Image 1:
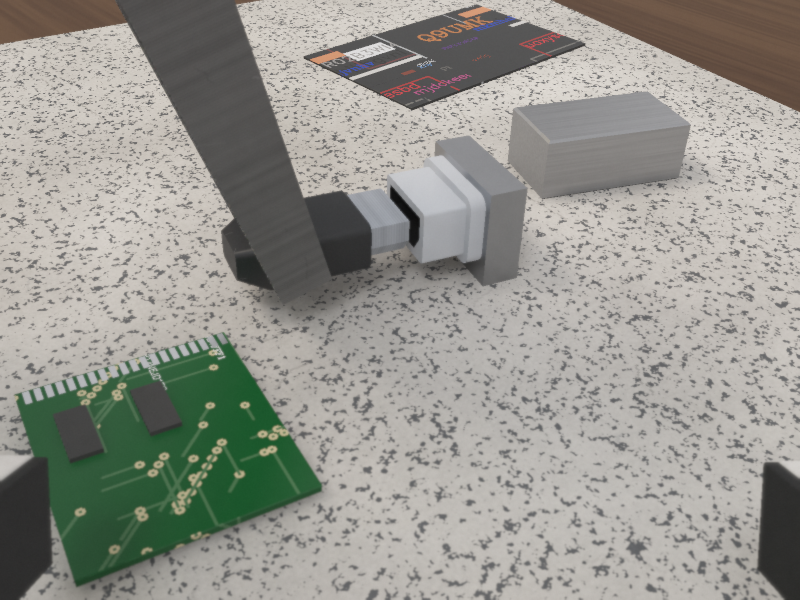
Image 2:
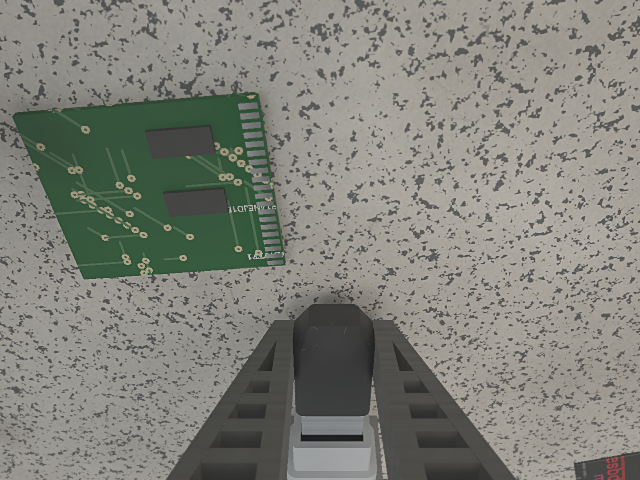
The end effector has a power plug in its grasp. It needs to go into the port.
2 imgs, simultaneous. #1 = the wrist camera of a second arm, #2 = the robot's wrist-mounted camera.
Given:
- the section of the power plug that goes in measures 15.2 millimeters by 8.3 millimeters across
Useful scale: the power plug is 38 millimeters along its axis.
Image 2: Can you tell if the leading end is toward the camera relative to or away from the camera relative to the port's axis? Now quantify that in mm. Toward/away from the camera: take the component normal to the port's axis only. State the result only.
0.0 mm
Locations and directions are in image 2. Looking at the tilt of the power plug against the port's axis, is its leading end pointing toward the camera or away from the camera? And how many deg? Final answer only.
0°
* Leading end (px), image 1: (395, 220)
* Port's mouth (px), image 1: (404, 218)
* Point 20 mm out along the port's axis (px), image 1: (319, 236)
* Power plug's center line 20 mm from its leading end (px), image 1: (310, 238)
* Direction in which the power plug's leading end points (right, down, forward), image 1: [0.91, -0.22, 0.34]
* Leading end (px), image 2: (331, 421)
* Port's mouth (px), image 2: (331, 426)
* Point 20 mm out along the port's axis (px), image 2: (332, 375)
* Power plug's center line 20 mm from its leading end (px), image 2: (332, 369)
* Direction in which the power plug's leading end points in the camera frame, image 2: [0.00, 0.80, 0.60]
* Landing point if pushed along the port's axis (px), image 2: (331, 426)
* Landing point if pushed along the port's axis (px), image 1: (404, 218)
